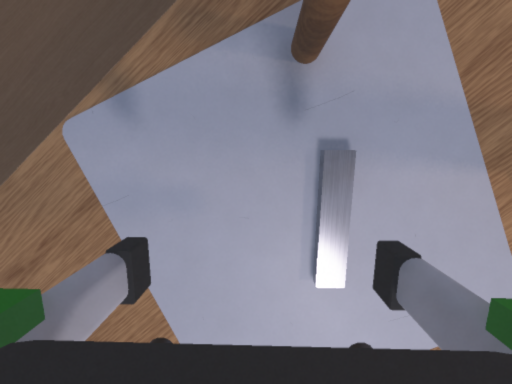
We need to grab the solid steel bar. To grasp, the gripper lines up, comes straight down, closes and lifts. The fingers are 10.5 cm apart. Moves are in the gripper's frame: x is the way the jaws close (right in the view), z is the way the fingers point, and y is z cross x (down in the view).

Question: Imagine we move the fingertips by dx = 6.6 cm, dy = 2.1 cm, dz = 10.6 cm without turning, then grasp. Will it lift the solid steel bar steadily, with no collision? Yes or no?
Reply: Yes
